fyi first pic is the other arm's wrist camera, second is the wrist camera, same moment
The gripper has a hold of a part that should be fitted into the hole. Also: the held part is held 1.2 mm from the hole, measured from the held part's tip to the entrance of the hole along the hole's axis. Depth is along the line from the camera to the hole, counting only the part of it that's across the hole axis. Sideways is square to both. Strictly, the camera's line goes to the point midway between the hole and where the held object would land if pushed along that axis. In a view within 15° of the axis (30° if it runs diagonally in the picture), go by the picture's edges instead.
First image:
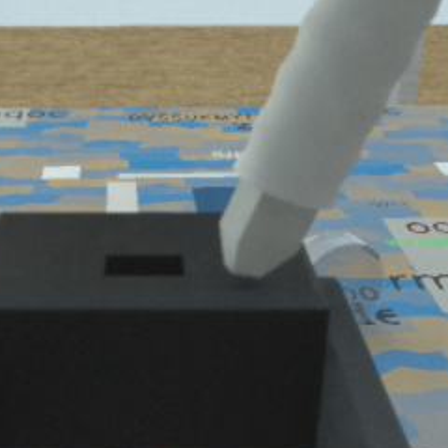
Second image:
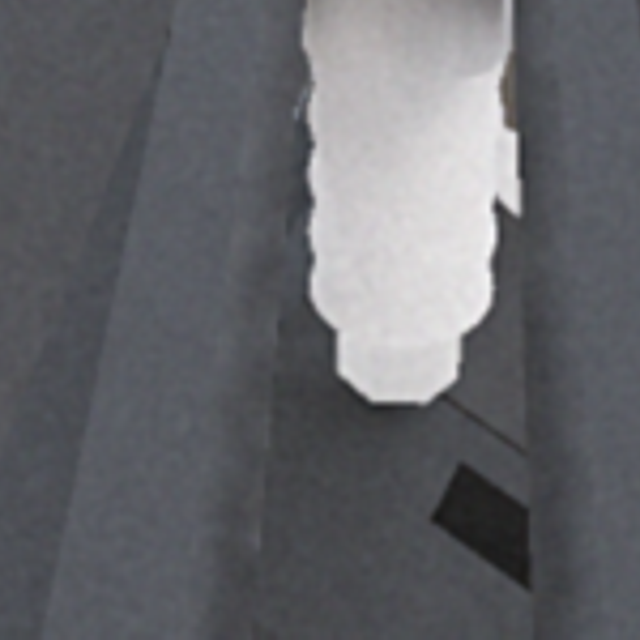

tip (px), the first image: [242, 270]
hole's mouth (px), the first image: [144, 265]
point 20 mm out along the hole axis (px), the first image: [144, 97]
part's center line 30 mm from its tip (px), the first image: [368, 17]
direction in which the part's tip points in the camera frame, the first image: [-0.37, 0.86, 0.36]
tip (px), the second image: [398, 389]
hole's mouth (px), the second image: [499, 528]
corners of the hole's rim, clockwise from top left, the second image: [460, 459], [569, 536], [540, 600], [429, 520]
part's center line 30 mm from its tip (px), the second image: [406, 82]
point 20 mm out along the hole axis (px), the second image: [620, 394]
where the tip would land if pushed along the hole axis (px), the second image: [392, 397]
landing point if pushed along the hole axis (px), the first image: [241, 280]
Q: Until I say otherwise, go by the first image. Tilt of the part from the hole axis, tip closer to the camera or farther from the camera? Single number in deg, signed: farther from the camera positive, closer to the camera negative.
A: -2
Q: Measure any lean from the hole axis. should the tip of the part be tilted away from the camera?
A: yes
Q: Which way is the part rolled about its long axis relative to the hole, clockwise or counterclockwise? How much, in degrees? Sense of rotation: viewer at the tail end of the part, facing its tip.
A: counterclockwise, 23°
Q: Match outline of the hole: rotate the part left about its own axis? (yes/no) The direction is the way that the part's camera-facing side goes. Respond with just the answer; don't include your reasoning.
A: yes
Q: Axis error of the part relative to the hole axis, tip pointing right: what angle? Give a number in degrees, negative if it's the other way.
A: -22
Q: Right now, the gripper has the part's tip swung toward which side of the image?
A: Left
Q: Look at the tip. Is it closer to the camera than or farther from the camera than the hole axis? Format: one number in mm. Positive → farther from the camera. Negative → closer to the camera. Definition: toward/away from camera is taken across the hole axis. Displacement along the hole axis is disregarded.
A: -2.9
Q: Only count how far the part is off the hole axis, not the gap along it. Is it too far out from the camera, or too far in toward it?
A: Too far in toward the camera, 2.9 mm.
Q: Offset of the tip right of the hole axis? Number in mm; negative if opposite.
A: 11.1
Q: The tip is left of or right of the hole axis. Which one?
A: right
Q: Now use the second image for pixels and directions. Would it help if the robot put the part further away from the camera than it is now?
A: No
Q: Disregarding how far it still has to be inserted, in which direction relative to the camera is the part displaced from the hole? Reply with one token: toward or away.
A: away
